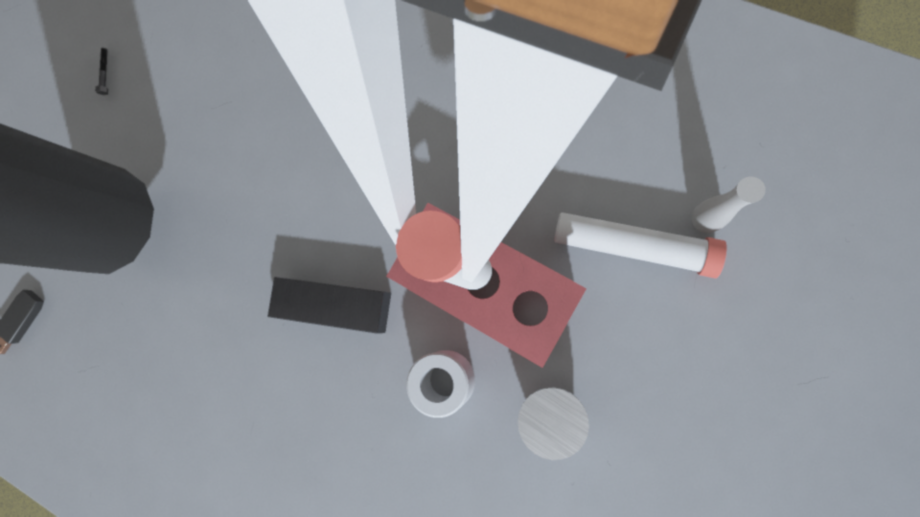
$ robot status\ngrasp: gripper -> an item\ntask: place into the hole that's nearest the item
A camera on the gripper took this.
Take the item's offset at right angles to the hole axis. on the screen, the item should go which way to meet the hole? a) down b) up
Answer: a
